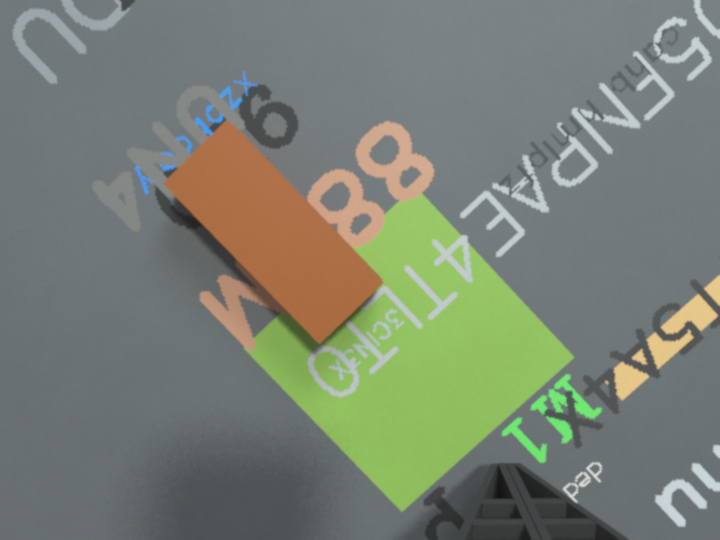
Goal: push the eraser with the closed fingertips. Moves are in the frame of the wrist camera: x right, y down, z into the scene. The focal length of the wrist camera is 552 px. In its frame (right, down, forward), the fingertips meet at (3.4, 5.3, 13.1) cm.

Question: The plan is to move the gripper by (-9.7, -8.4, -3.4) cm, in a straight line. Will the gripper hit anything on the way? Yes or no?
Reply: No
